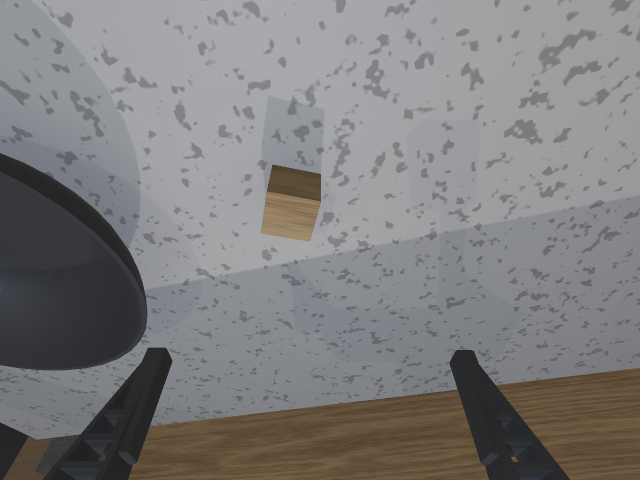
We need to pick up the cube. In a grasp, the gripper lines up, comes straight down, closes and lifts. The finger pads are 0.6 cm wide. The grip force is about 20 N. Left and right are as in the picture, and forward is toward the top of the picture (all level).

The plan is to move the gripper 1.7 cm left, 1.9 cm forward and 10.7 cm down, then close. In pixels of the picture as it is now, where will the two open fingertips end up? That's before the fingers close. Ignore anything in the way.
(193, 164) and (374, 167)

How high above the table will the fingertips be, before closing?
1.1 cm

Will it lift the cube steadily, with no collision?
No

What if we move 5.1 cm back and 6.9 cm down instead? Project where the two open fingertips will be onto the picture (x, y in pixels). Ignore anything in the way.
(231, 296) and (397, 298)

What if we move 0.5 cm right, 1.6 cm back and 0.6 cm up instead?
(189, 391) and (457, 393)
